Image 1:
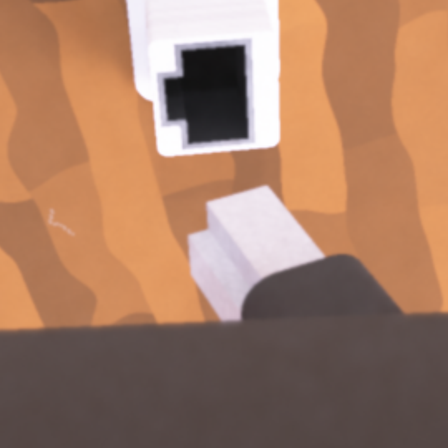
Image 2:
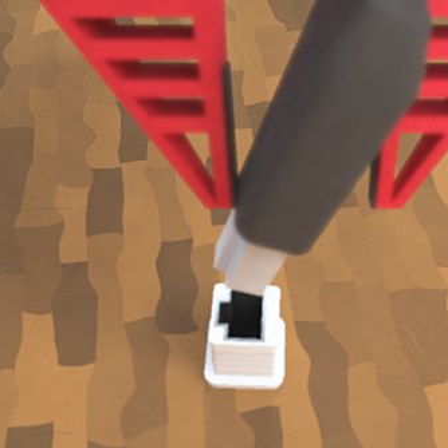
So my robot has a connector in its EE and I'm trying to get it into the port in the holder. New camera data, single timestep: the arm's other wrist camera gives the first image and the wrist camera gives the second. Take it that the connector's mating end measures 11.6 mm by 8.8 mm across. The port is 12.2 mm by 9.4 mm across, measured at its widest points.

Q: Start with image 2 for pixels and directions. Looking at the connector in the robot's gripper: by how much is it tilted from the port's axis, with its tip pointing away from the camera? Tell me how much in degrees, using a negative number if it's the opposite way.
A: 1.3
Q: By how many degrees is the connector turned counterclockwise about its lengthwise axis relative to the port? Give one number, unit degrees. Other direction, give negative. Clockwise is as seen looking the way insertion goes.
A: 0.0
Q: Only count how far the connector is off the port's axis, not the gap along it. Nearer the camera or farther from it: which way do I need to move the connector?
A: Farther from it.
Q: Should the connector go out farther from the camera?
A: Yes
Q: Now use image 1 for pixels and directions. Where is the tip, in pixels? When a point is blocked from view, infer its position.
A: (238, 239)
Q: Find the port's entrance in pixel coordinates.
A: (215, 95)
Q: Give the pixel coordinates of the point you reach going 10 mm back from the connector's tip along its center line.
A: (279, 294)
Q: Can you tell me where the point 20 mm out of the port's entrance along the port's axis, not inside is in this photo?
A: (233, 193)
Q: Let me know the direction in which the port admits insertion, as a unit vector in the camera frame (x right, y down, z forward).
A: [-0.10, -0.65, 0.75]
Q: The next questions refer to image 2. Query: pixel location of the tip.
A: (244, 265)
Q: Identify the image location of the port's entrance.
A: (245, 313)
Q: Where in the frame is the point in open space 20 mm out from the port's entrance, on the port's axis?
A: (245, 258)
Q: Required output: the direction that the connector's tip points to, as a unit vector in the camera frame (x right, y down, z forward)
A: [-0.38, 0.47, 0.80]
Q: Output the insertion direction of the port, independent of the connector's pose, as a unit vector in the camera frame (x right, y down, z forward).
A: [-0.09, 0.51, 0.86]
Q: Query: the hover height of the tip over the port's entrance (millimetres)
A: 22.9 mm
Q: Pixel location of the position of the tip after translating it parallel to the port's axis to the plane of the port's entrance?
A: (245, 328)
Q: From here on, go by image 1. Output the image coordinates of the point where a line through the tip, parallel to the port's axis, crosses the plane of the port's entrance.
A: (218, 123)
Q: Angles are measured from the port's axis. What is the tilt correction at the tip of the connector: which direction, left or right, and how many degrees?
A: Right, 17.5°
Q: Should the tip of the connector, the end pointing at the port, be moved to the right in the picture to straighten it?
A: Yes
